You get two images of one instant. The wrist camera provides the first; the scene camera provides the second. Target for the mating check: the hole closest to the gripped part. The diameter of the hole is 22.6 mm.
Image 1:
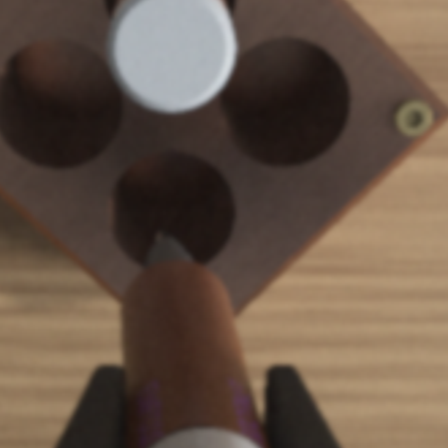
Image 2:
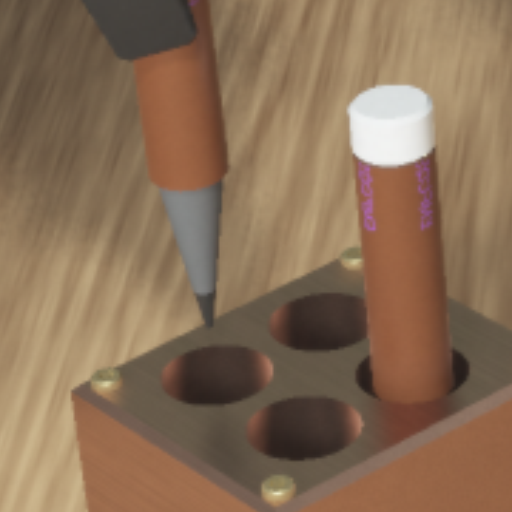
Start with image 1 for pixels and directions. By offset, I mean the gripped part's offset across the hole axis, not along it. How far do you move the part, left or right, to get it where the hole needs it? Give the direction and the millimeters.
1.4 mm right
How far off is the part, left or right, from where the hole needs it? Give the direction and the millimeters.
1.4 mm left
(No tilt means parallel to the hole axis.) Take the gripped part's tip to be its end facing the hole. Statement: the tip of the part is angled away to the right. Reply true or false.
false
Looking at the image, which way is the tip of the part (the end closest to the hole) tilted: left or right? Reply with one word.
left
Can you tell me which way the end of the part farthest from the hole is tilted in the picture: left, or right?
Right
